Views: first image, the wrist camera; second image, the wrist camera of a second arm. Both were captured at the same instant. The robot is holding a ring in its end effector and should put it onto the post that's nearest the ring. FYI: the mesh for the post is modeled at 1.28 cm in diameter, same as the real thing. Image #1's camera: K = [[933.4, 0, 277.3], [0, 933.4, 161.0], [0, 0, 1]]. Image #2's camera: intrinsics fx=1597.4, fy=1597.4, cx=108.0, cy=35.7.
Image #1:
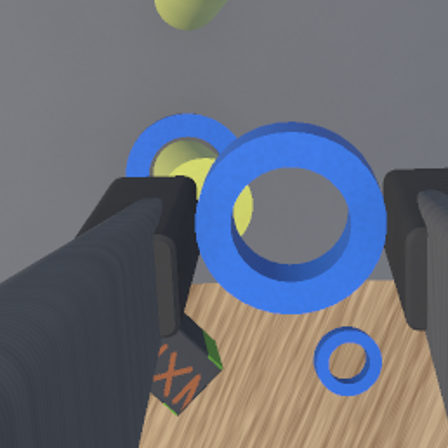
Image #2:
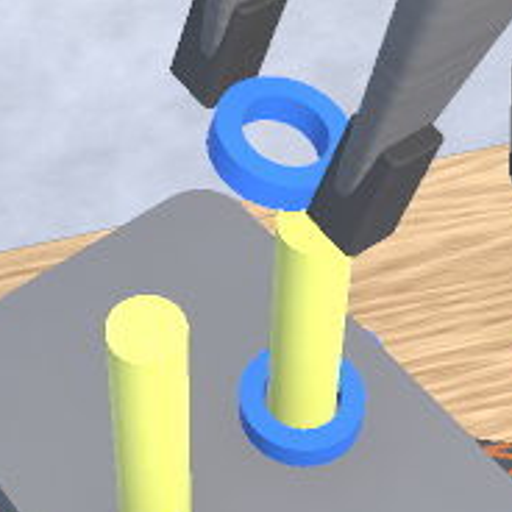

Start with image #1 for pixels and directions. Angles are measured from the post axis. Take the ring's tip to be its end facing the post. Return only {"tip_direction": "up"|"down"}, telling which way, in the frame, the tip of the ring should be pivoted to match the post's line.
{"tip_direction": "down"}
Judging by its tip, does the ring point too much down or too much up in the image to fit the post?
up
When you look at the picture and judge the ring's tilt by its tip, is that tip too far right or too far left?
The tip is too far right.
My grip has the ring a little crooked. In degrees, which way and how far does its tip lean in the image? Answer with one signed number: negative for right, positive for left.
-8°
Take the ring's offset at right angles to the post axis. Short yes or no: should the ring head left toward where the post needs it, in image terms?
Yes
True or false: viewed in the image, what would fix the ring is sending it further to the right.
False
